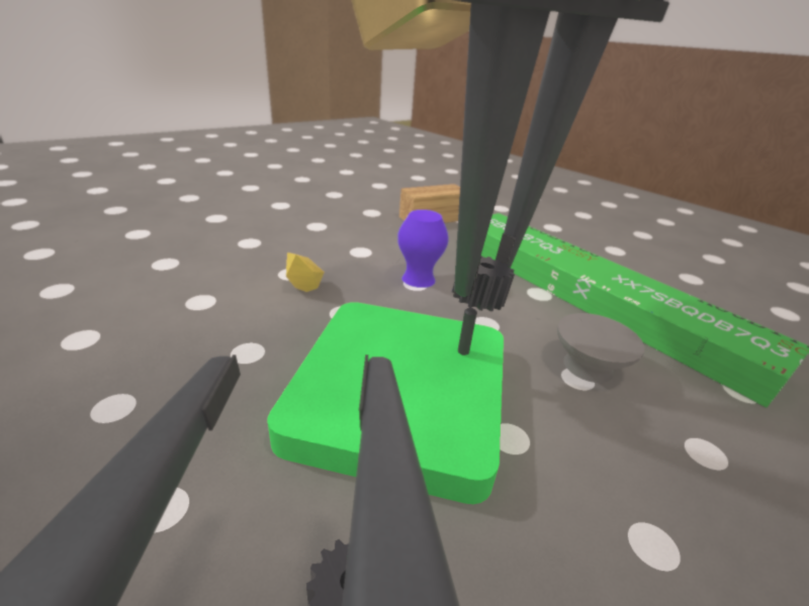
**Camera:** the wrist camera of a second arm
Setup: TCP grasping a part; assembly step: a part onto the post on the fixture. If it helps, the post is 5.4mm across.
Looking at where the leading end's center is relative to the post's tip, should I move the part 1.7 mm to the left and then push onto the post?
Not yet. Swing the part's tail end 5° to the left and 6° toward the viewer, pivoting on its leading end. Then make that move, and push it straight on.
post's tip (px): x=471, y=310
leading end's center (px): x=477, y=297
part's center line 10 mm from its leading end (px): x=484, y=275
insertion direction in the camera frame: [-0.07, 0.84, 0.53]
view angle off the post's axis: 58°
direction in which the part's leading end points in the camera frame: [-0.18, 0.87, 0.46]
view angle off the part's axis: 66°
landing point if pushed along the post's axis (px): x=475, y=310
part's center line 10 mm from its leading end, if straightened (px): x=482, y=276
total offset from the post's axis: 1.8 mm
